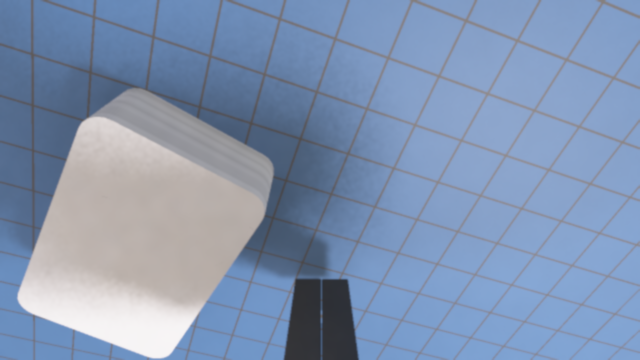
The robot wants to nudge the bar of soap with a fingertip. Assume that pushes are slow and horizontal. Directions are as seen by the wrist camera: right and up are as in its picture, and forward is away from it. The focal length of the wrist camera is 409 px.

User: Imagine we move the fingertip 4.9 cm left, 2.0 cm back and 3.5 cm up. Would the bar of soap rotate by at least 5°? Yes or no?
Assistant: Yes
